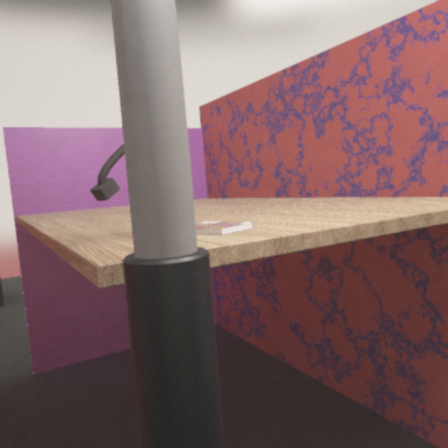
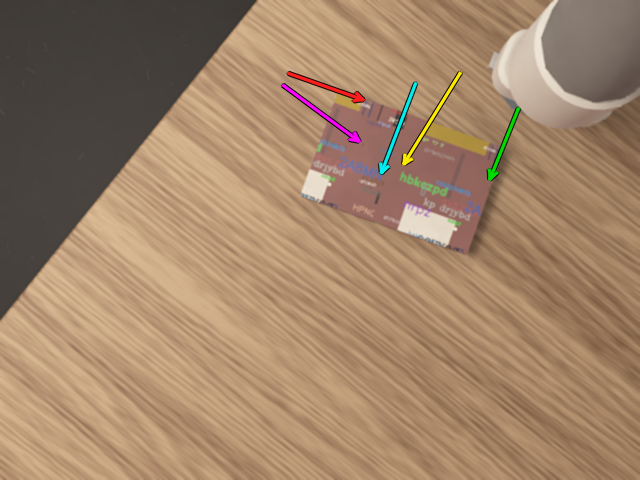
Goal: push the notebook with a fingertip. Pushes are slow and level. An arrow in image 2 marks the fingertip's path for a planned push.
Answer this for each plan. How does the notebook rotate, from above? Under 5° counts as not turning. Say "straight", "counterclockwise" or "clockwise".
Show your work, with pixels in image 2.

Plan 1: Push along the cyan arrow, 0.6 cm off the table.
Center of mass: (401, 172)
Path: (415, 83) to (381, 172)
Looking along the push, its line passes 1.5 cm right of the center of mass.
Pushing on the right turns it counterclockwise.
Answer: counterclockwise
